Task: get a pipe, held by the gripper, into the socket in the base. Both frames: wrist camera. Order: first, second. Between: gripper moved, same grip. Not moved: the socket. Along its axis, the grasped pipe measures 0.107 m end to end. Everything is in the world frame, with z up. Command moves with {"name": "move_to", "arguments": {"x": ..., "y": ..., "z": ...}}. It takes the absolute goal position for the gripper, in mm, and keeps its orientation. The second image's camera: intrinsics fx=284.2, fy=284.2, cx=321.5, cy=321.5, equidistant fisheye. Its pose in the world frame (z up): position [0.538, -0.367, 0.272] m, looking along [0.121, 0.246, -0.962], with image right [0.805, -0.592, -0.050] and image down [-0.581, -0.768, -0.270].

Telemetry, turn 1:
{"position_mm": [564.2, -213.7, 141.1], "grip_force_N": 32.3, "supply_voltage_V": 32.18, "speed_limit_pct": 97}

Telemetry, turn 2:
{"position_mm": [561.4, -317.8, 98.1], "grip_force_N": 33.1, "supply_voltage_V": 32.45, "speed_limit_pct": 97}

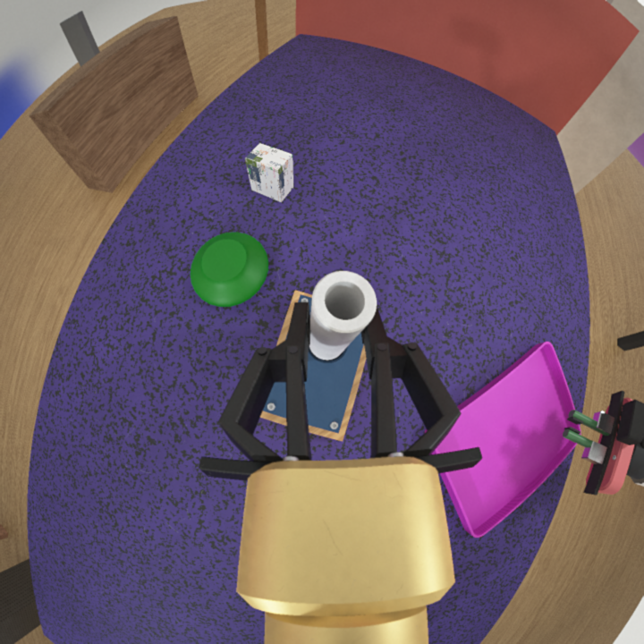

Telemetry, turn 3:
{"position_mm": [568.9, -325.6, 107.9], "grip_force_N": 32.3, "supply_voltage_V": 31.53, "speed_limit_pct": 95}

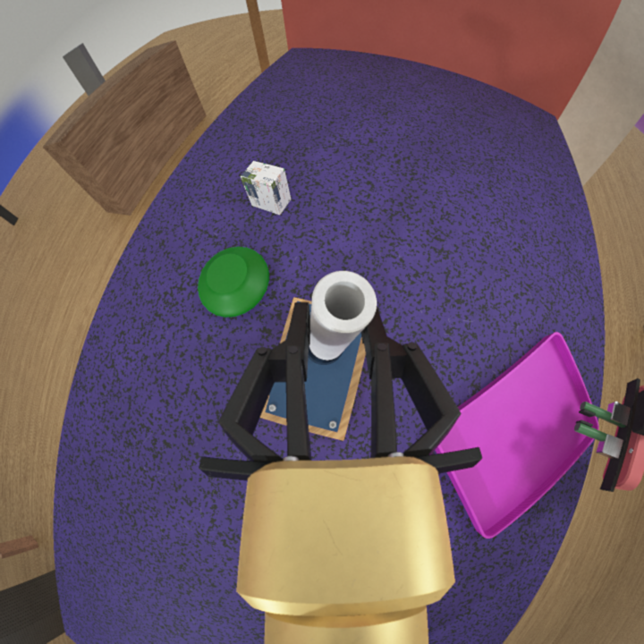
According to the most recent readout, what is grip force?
32.3 N
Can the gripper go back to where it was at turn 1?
{"name": "move_to", "arguments": {"x": 564.2, "y": -213.7, "z": 141.1}}
